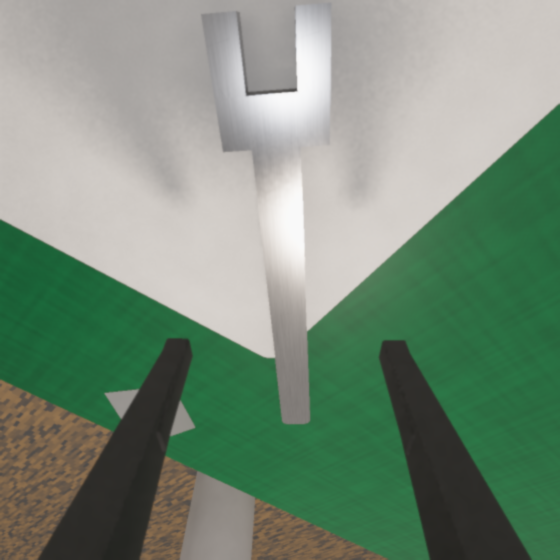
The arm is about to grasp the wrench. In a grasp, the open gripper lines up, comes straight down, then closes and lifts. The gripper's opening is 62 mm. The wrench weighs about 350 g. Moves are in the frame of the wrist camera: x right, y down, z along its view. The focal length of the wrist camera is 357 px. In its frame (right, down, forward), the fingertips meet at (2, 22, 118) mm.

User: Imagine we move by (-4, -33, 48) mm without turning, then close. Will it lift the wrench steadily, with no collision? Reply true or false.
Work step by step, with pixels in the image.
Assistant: Open fingertips: (208, 256) and (342, 256)
Their height above the table: 3 mm
Way in: clear.
The fingers overlap it by 8 mm from their tips.
Width at the pads: 18 mm
Once gripped, the pads press on it head-on.
Weight: about 350 g
Center of mass: (285, 268), 5 mm horizontally from the middle of where it's gripped
The pads can hold that.
Answer: true
